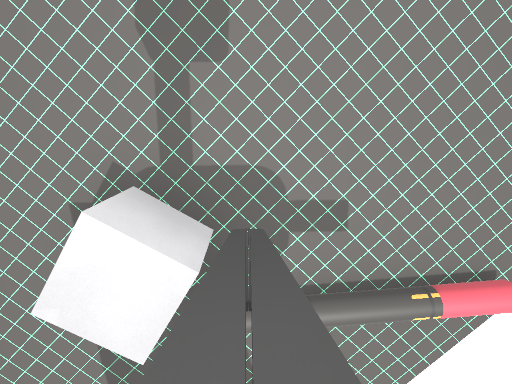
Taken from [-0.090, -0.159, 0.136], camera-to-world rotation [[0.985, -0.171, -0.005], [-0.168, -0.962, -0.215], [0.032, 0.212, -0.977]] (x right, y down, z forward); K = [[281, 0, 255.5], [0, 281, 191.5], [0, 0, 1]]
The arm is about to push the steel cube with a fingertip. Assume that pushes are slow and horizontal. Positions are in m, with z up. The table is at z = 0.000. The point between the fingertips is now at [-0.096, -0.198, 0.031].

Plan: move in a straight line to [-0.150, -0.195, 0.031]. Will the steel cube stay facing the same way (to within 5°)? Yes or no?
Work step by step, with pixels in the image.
The push goes from [247, 232] to [109, 249].
In the image, it goes mostly left.
The center of mass is at [137, 264]. Projected to the push's height, it's at [129, 275].
The push's line passes above the center of mass.
Pushing left, above the center of mass, turns it counterclockwise.
Answer: No
